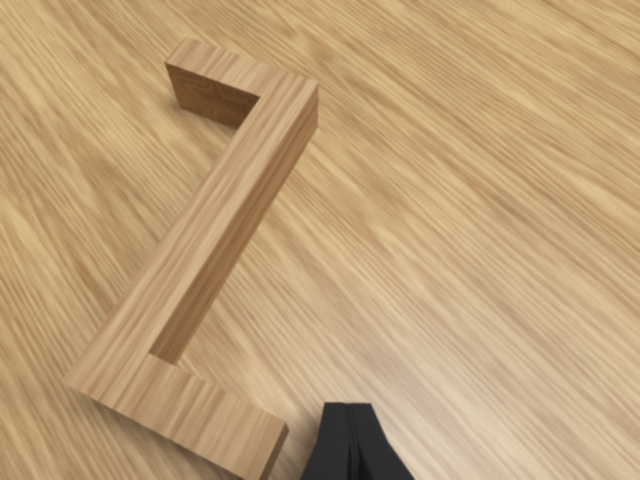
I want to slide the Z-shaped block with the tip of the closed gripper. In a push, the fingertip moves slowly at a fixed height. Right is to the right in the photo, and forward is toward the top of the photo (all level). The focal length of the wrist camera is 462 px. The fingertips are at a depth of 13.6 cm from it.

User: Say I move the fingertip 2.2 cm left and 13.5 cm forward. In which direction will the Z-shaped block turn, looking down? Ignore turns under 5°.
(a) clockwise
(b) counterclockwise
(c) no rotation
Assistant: b
